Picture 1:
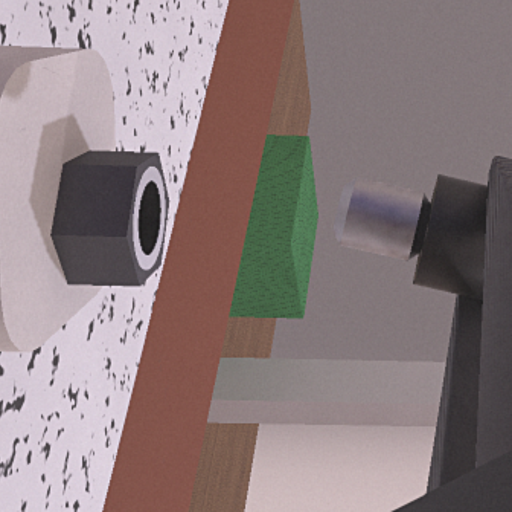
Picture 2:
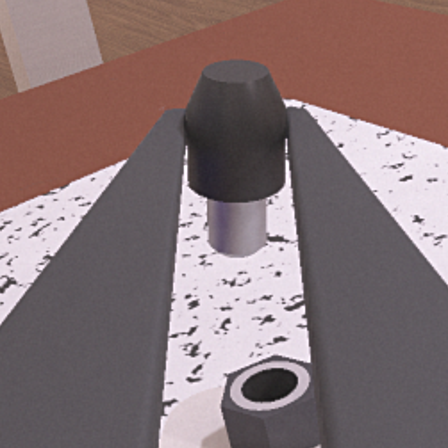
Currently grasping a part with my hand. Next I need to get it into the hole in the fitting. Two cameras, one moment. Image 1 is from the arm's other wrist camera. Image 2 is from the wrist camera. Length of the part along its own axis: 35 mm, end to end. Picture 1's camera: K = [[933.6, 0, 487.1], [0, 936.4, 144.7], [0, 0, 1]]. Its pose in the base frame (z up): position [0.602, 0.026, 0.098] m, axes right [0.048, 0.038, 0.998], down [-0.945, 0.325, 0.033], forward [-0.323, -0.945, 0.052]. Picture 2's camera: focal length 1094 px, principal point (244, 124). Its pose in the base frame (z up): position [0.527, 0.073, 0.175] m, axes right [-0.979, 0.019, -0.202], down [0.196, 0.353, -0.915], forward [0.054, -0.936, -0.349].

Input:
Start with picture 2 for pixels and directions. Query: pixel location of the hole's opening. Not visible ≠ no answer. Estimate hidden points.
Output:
(269, 385)

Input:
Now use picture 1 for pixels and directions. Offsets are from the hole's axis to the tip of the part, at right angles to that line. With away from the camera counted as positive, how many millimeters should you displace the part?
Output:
-4 mm

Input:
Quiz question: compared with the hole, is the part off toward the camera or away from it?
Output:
Away from it

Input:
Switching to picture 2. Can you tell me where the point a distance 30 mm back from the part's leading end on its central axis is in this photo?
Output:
(236, 99)

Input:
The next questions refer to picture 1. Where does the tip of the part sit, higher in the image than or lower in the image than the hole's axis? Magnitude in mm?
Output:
Higher, 2 mm

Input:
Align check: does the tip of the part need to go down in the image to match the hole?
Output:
Yes

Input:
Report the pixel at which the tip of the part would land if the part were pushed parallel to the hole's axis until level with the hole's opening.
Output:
(158, 203)

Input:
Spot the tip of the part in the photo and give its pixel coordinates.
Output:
(339, 208)

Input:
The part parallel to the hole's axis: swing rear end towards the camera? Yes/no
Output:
Yes

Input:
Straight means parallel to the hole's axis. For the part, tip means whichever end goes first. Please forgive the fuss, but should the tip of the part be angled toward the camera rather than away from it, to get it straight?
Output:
No

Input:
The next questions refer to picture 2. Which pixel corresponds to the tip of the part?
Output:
(237, 247)

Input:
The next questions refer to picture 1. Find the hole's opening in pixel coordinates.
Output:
(149, 217)

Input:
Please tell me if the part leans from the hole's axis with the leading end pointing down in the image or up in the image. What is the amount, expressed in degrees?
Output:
Up, 11°

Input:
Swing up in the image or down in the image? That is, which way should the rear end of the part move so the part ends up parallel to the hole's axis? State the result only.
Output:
Up

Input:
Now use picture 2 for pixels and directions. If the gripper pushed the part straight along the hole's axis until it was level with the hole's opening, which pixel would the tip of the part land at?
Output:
(266, 372)

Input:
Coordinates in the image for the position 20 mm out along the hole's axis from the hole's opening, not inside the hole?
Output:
(248, 296)

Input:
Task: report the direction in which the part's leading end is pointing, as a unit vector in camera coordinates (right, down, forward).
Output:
[0.01, 0.92, 0.39]

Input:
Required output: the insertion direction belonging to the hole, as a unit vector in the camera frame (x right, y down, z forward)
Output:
[0.20, 0.92, 0.35]

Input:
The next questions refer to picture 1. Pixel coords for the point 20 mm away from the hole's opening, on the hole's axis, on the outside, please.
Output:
(283, 221)

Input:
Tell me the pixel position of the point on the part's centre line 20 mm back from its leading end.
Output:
(462, 237)
